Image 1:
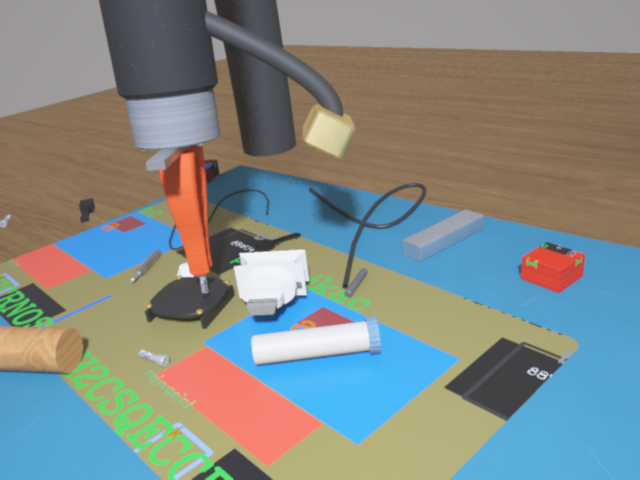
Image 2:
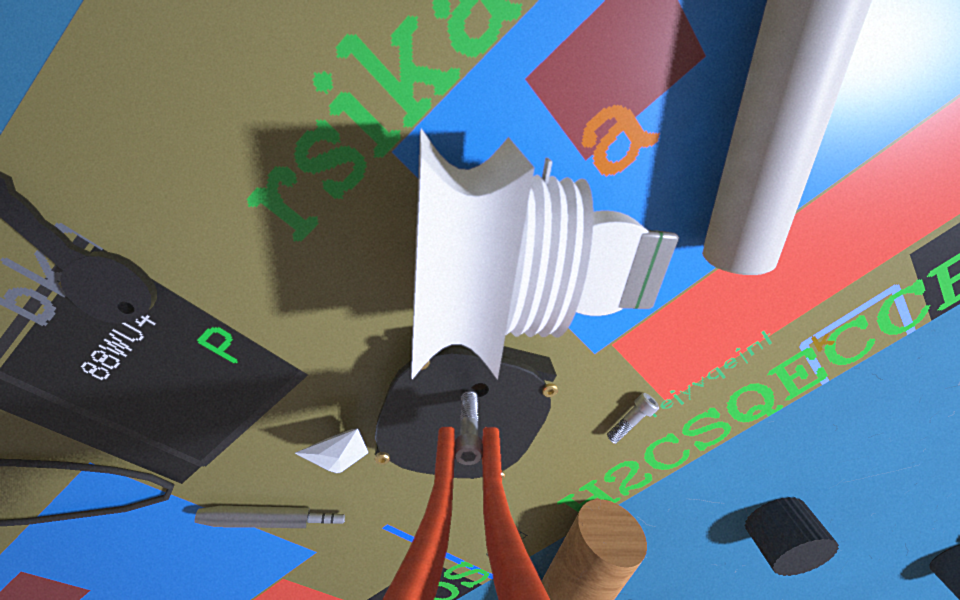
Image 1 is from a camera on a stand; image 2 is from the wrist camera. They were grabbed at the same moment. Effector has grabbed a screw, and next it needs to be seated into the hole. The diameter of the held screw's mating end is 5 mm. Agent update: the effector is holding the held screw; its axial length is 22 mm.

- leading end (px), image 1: x=205, y=292
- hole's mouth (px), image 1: x=206, y=295
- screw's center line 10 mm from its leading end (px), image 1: x=203, y=279
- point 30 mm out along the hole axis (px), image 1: x=199, y=260
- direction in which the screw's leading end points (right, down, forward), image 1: [0.10, 0.94, 0.34]
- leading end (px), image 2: x=469, y=397
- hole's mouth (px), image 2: x=479, y=390
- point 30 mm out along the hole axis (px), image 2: x=493, y=472
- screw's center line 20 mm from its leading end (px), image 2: x=468, y=449
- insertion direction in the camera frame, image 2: [-0.12, -0.52, 0.85]
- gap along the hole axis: 2 mm
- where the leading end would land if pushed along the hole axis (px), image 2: x=468, y=393
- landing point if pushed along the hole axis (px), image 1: x=205, y=293
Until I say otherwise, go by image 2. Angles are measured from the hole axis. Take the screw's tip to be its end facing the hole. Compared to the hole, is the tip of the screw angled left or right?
Right.
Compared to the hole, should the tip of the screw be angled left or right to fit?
Left.
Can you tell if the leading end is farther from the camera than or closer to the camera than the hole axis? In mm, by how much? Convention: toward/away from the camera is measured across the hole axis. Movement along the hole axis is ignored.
farther, 1 mm
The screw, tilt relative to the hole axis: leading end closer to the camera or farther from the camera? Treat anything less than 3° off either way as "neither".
neither
